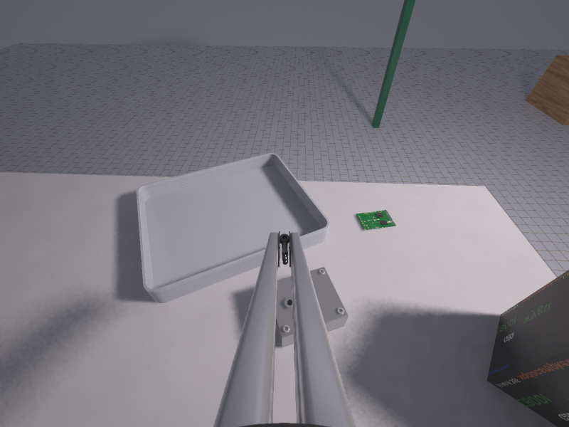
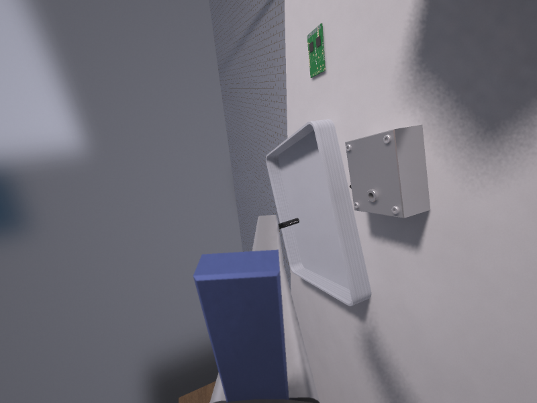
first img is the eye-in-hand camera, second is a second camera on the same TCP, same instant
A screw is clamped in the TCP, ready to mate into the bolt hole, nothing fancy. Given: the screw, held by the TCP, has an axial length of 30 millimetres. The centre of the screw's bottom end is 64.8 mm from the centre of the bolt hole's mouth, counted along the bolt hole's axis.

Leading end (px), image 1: (285, 262)
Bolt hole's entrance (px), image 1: (289, 302)
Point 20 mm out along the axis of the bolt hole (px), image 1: (290, 291)
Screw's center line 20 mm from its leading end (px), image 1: (284, 246)
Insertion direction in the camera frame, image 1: [0.00, 0.69, 0.72]
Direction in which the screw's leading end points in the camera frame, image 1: [0.02, 0.66, 0.75]
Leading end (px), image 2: (298, 220)
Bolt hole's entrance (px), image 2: (371, 196)
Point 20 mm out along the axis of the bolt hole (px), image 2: (350, 201)
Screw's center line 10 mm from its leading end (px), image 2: (285, 224)
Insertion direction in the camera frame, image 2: [0.93, -0.22, 0.31]
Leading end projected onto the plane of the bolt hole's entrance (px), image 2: (370, 200)
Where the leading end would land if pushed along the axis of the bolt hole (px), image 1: (285, 302)

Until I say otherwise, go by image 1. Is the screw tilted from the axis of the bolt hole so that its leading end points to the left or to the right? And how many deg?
Right, 1 degree

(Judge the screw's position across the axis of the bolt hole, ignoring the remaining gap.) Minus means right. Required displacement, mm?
-4.1 mm
